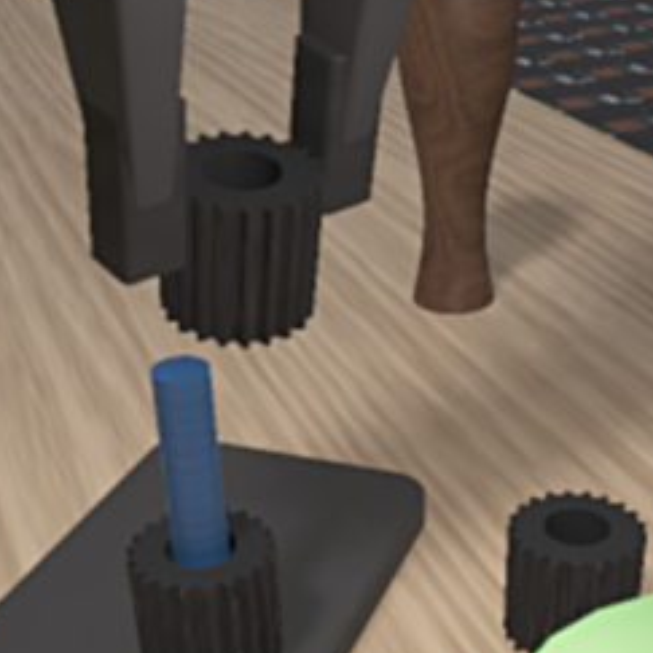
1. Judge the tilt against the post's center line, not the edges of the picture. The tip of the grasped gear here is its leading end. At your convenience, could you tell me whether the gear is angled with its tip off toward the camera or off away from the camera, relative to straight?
Away
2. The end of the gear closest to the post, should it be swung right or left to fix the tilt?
It should be swung right.
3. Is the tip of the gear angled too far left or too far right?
Too far left
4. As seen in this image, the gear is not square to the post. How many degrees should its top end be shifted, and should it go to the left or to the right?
5 degrees, to the left
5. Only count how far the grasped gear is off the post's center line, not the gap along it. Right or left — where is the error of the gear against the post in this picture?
Right
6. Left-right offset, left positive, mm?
-9.9 mm
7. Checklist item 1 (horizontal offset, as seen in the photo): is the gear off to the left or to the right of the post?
Right
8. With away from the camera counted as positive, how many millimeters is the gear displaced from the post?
13.2 mm
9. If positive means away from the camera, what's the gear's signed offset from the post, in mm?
+13.2 mm
